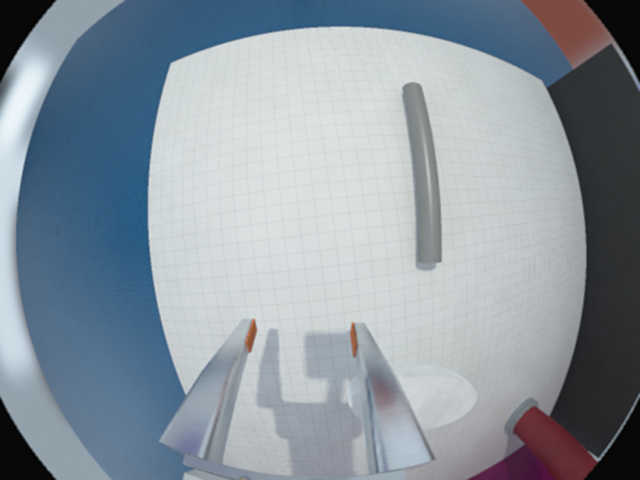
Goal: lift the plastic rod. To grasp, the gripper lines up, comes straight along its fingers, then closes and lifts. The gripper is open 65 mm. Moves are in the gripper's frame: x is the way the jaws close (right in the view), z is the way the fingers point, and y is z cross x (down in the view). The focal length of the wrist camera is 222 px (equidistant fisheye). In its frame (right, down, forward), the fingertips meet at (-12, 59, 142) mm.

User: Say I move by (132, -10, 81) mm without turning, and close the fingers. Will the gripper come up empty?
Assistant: No.

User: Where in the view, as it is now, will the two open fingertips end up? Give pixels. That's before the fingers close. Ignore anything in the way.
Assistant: (406, 258) and (457, 258)

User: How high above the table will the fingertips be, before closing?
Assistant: 4 mm

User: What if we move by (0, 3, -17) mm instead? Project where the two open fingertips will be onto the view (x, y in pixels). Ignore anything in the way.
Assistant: (251, 345) and (352, 349)

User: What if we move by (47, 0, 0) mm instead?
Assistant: (324, 327) and (414, 324)

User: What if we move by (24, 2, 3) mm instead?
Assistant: (291, 326) and (383, 325)

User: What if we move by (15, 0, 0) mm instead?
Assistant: (277, 325) and (371, 326)
